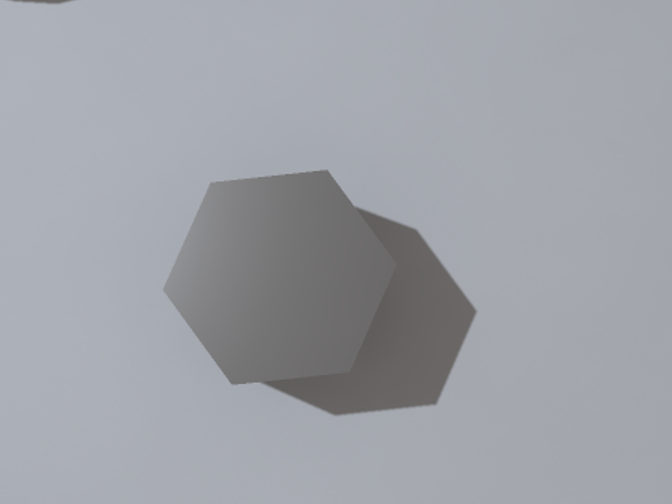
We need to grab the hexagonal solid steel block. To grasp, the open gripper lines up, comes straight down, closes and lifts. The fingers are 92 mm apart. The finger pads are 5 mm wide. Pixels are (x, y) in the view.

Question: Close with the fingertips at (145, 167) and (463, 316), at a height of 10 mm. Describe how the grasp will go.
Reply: It's held firmly, and lifts cleanly.
